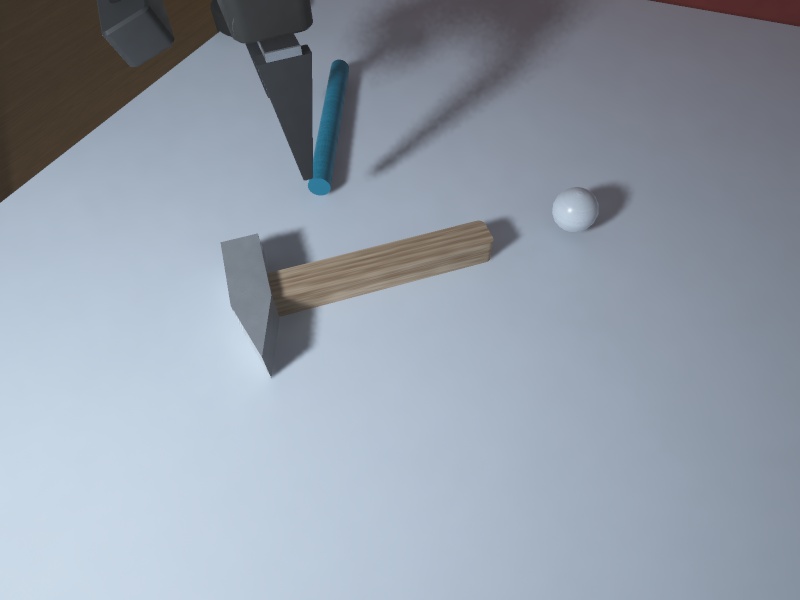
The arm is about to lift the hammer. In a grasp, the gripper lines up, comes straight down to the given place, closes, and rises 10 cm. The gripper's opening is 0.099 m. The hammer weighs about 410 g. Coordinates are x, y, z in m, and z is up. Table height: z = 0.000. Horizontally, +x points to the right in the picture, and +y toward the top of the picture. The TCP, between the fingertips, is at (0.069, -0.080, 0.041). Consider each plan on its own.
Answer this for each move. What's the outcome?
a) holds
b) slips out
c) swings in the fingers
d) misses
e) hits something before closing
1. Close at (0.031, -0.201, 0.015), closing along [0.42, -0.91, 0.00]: d
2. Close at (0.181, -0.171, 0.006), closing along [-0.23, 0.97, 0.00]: c
